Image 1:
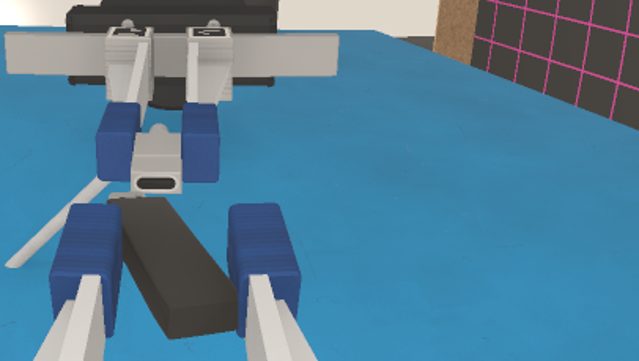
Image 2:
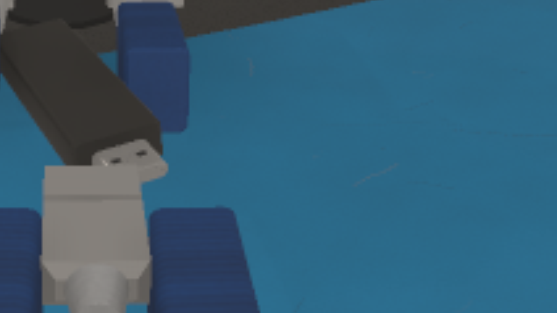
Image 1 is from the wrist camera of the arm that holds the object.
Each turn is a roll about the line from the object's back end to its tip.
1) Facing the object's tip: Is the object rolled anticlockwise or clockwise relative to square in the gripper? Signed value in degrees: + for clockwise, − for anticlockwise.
-6.2

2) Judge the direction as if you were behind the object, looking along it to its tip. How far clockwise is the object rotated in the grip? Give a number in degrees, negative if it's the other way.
6.2
